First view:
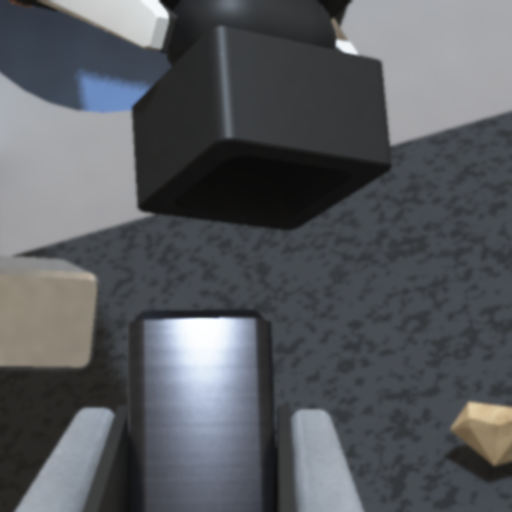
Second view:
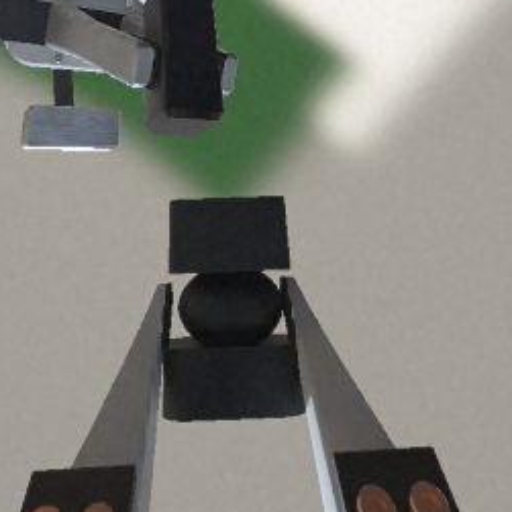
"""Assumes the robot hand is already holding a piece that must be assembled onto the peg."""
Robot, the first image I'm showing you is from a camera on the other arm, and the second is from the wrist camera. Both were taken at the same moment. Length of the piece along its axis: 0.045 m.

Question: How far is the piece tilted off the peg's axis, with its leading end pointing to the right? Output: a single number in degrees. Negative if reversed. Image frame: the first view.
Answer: 2.3
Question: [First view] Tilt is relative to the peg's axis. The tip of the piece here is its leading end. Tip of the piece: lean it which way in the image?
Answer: Left
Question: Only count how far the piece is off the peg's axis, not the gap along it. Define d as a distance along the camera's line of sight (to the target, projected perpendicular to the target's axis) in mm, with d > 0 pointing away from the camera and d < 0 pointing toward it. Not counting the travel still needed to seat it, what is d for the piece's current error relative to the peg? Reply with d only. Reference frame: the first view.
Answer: 4.2
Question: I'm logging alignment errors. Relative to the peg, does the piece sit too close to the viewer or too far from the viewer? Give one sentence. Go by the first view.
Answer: It sits too far from the viewer.
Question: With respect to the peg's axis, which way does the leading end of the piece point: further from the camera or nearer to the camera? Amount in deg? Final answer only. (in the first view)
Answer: Further, 2.9 degrees
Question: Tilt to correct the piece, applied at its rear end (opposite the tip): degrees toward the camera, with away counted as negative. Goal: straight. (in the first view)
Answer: -2.9°
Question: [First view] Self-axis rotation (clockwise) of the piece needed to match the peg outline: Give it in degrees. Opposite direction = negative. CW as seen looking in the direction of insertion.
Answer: 26.6
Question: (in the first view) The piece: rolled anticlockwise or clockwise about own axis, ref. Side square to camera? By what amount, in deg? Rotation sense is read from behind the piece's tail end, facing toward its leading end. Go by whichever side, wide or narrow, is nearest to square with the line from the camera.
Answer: Anticlockwise, 31.7 degrees
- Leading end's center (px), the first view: (261, 189)
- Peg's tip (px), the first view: (198, 328)
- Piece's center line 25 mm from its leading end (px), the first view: (250, 38)
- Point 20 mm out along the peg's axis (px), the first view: (195, 199)
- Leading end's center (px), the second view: (226, 204)
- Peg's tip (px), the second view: (184, 127)
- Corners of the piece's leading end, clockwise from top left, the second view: (168, 199), (285, 195), (274, 209), (179, 212)
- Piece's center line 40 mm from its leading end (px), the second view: (233, 380)
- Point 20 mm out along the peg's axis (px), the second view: (188, 196)
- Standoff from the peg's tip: 2.32 cm
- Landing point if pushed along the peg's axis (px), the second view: (219, 125)
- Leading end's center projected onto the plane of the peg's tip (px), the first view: (266, 334)
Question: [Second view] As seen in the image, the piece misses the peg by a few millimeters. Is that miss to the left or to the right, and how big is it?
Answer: To the right, 10.8 mm
